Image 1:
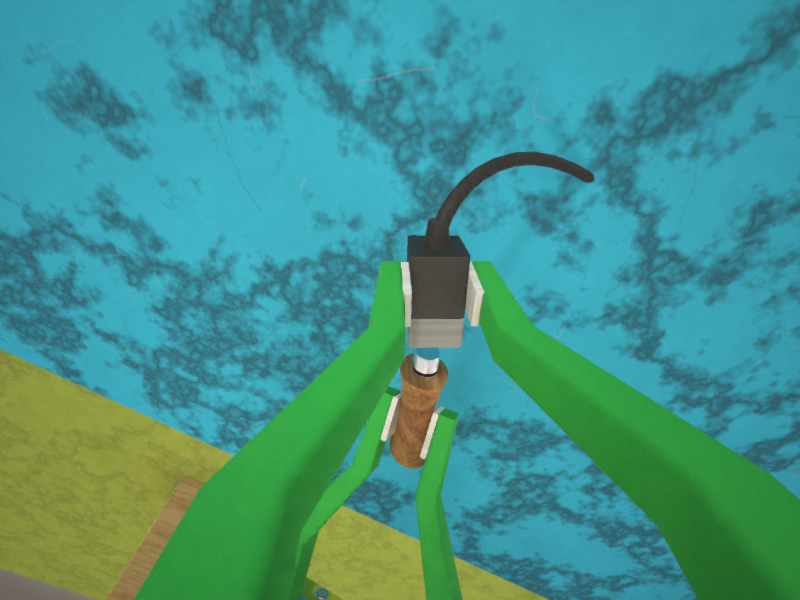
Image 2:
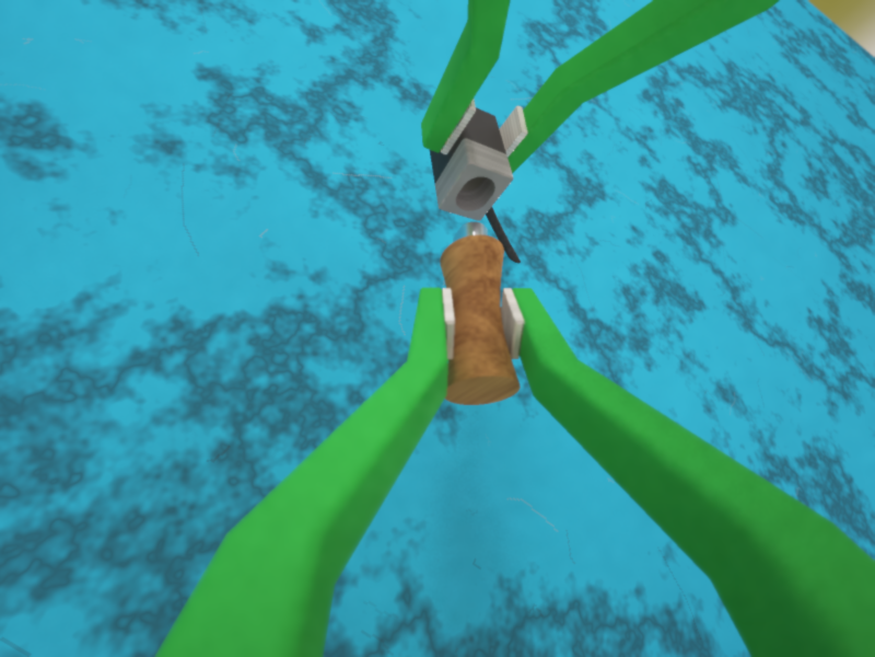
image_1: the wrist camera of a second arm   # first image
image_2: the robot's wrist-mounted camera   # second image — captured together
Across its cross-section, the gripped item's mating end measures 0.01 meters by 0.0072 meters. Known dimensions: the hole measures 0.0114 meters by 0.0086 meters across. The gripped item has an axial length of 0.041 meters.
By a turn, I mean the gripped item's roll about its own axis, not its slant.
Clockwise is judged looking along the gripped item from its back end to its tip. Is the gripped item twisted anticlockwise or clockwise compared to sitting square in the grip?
clockwise
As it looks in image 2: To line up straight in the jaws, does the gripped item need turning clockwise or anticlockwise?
anticlockwise
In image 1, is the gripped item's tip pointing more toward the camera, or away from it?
toward
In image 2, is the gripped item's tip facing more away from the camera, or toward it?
away
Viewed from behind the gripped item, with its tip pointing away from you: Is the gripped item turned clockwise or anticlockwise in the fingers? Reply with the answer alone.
clockwise
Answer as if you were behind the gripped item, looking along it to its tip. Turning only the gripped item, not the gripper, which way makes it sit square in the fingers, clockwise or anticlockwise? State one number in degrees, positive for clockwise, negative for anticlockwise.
-26
